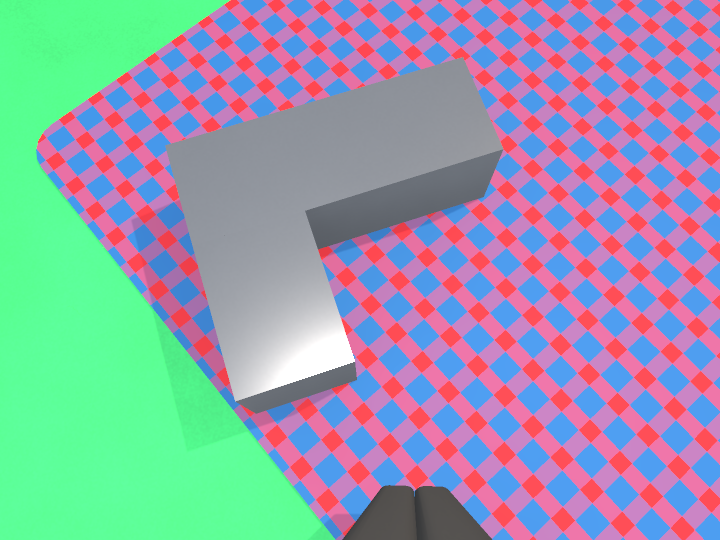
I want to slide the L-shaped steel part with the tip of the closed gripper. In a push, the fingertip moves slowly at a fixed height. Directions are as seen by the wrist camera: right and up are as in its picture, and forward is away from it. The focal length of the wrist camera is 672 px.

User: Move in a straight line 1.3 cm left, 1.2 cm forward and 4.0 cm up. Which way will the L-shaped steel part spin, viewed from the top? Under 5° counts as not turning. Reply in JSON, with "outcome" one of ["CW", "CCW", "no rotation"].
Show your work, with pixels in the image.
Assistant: The push goes from (413, 504) to (352, 315).
In the image, it goes mostly up.
The center of mass is at (318, 218).
The push's line passes through the center of mass.
Pushing up, through the center of mass, slides it with almost no turn.
Answer: {"outcome": "no rotation"}

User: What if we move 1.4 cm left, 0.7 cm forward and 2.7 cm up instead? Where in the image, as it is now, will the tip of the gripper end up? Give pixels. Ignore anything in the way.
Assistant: (346, 373)

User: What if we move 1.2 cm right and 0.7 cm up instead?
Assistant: (467, 472)

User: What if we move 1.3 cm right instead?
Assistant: (472, 504)
